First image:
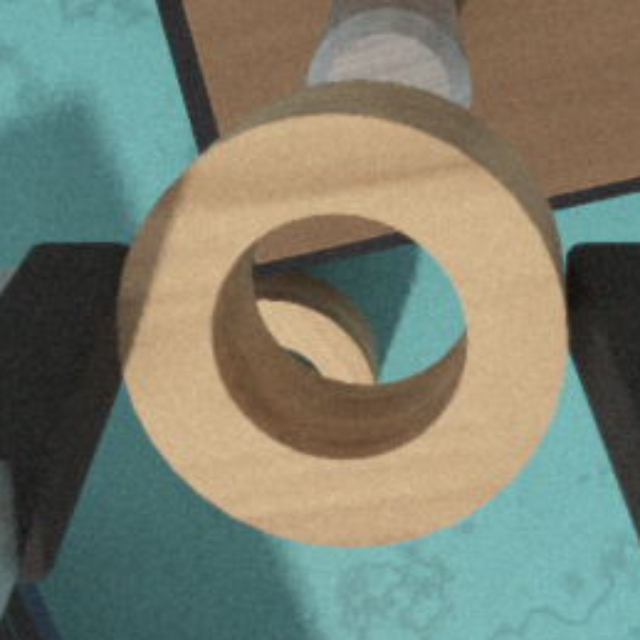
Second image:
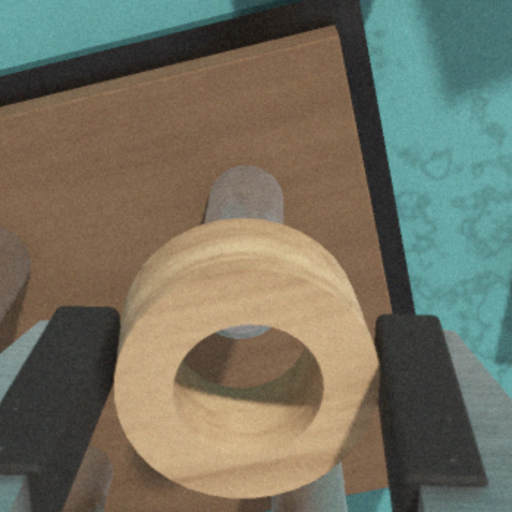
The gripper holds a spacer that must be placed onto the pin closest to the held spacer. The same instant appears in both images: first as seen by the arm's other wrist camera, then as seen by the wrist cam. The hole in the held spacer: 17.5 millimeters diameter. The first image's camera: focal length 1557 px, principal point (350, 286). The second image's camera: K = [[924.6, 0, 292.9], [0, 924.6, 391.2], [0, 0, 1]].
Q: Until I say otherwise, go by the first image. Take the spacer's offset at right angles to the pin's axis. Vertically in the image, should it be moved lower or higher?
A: Higher

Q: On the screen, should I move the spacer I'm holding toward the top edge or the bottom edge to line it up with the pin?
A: top

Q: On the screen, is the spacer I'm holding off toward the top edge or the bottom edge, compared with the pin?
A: bottom

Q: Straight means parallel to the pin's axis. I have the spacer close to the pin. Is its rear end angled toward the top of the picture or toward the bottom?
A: Top

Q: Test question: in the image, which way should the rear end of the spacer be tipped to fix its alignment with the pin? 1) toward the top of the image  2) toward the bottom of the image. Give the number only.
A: 2

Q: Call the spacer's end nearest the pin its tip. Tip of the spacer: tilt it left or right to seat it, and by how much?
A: Left by 4.6°

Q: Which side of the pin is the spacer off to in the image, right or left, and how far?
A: Left, 1.4 mm

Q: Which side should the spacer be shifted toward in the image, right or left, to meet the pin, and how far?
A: Right, 1.4 mm

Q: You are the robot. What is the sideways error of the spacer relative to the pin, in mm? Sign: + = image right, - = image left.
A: -1.4 mm
